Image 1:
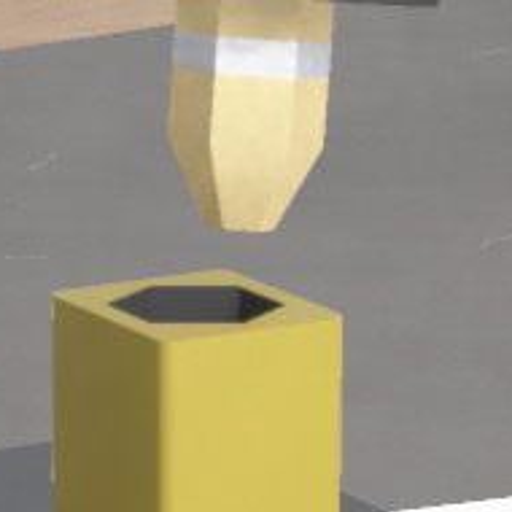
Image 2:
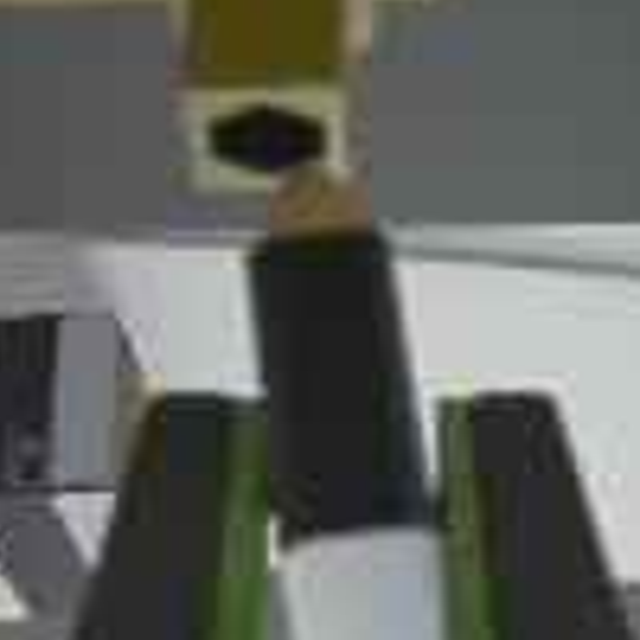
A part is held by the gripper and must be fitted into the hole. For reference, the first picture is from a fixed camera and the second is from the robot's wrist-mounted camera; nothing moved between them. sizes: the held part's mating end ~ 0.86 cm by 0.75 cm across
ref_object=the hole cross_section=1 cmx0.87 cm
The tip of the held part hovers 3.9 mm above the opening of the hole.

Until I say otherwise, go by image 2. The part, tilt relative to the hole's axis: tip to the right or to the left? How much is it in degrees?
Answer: 7° left

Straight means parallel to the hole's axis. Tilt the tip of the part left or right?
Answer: Right

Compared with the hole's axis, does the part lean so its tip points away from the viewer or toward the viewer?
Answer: away

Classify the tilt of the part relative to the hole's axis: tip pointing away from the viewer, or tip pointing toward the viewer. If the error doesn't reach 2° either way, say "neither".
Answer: away

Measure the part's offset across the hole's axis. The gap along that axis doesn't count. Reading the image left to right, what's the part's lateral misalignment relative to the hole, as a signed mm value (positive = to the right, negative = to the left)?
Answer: +3.0 mm

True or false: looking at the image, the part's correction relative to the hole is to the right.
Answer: False
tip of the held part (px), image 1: [238, 227]
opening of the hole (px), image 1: [195, 304]
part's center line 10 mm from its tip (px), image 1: [252, 45]
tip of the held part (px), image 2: [307, 181]
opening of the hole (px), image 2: [267, 140]
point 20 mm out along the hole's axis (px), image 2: [261, 382]
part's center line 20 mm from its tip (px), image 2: [340, 417]
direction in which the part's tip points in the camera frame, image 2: [-0.12, -0.83, 0.54]
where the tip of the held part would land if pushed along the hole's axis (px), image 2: [307, 136]
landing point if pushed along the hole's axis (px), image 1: [238, 296]

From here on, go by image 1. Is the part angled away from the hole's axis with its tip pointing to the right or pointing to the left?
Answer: left

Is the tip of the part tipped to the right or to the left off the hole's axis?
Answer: left
